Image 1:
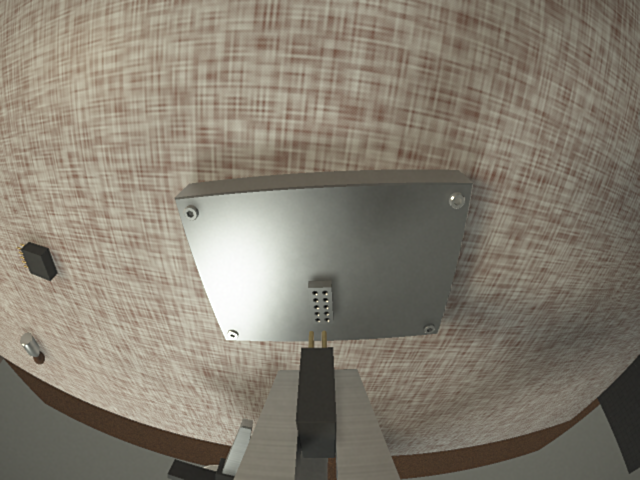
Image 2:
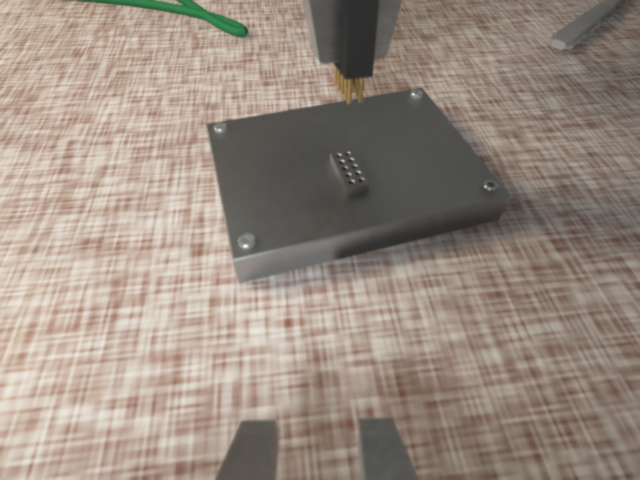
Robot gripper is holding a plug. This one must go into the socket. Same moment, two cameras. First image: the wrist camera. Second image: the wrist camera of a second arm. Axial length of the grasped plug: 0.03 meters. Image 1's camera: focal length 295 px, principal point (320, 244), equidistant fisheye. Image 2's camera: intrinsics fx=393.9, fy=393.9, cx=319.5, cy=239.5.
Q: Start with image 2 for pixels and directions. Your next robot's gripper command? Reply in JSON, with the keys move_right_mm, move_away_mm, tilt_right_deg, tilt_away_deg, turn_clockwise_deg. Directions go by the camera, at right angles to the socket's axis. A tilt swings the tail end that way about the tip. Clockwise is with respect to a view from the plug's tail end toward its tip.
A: {"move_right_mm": 2.3, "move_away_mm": -6.3, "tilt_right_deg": 1, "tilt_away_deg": -8, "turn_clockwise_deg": -2}
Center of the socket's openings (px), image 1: (321, 307)
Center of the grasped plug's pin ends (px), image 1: (318, 350)
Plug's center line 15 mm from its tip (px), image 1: (318, 391)
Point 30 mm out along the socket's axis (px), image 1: (319, 377)
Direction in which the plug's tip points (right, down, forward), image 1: [0.00, -0.42, 0.91]
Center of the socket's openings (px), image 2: (349, 167)
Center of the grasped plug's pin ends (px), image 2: (347, 92)
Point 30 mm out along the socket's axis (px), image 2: (355, 88)
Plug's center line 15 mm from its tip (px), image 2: (350, 40)
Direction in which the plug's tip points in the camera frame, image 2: [0.01, 0.72, 0.70]
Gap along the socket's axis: 25 mm
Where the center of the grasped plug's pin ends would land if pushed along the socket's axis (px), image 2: (343, 155)
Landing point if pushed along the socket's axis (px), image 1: (320, 293)
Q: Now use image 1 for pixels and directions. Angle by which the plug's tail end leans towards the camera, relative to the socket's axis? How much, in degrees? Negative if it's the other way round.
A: 8
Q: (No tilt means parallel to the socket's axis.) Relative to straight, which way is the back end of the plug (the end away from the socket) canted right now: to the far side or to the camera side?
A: Camera side
